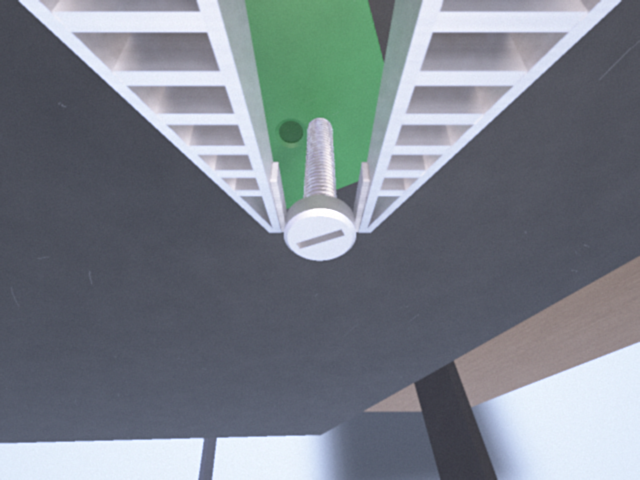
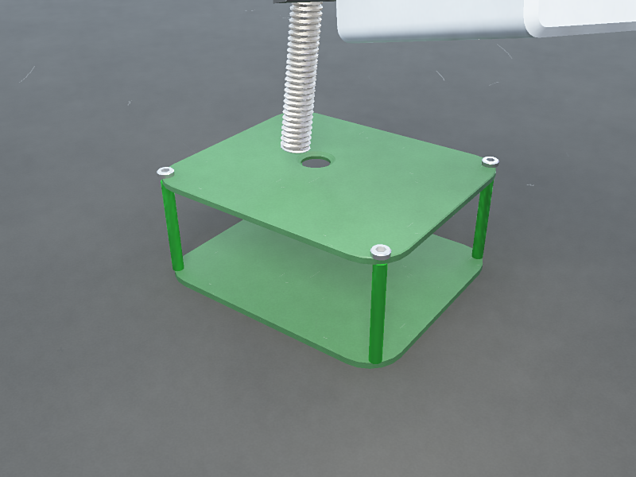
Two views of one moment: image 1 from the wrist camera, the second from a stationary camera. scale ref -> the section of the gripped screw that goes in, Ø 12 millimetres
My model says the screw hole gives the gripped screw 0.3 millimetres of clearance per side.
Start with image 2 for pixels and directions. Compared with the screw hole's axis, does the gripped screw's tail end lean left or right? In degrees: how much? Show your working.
Tip at x=295, y=148
50 mm back along its center line: x=305, y=20
If it were straight, that would be at x=292, y=19
The difference has a component of 13.3 px right
At about 2.78 px/mm, that's 13.3 / 2.78 = 4.8 mm
Its tail end leans asin(4.8 / 50) = 6° that way, so its tip points left
Answer: 6° right
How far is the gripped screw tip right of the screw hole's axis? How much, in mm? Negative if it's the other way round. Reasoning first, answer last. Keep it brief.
Tip at x=295, y=148, screw hole at x=315, y=159
Gap along the axis ≈ 11.4 mm
Pushed straight in, it lands at x=295, y=174
Its miss has a component of 20.1 px left
Scale that way ≈ 2.41 px/mm
Offset = 20.1 / 2.41 = 8.3 mm
Answer: -8.3
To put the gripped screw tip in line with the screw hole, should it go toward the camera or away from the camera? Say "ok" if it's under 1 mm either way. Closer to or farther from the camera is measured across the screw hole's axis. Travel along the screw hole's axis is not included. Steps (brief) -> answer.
Image 2: tip at x=295, y=148, screw hole at x=315, y=159
Image 1: tip at x=320, y=129, screw hole at x=291, y=133
Let g be the gap along the axis, d the offset away from image 2's camera, and s the offset to the right in image 2
s ≈ -8.3 mm
In image 2 it looks 4.5 mm out along the axis: 0.91 g + 0.42 d + 0.01 s = 4.5
In image 1 it looks -1.8 mm out along the axis: 0.49 g + 0.77 d - 0.4 s = -1.8
Solving: g = 11.5 mm, d = -14.0 mm
Answer: Away
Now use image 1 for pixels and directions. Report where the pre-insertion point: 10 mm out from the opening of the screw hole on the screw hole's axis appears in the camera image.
x=291, y=144
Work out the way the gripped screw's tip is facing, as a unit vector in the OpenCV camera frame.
[0.00, -0.72, 0.69]
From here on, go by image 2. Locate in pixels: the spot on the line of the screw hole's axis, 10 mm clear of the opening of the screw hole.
x=315, y=137
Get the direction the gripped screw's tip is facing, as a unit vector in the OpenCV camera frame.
[-0.09, 0.85, 0.51]
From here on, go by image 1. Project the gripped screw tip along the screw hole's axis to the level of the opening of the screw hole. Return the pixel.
x=318, y=117
